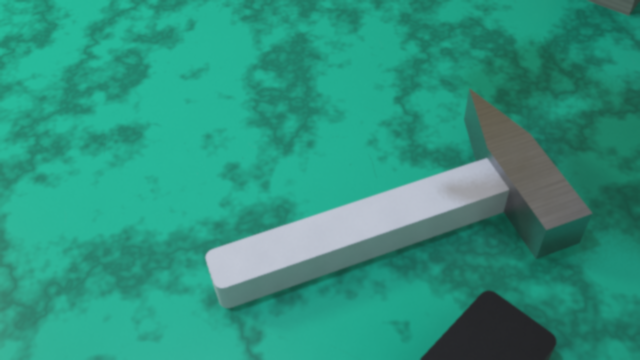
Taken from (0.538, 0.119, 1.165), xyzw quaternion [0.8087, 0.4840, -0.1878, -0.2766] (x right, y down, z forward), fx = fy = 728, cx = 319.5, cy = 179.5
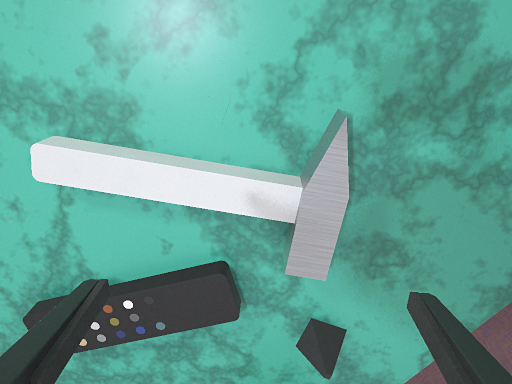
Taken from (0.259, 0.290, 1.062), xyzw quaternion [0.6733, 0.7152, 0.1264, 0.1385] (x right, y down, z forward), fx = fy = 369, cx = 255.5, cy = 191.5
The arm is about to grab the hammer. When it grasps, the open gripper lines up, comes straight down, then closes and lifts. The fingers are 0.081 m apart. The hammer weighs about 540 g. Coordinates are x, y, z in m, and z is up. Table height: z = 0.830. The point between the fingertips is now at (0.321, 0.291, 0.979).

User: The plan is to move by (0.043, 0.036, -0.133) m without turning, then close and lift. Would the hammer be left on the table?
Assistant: No

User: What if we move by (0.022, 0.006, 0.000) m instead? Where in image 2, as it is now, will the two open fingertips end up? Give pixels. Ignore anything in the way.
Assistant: (136, 349) and (411, 362)

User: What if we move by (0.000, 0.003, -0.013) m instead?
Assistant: (135, 260) and (400, 271)
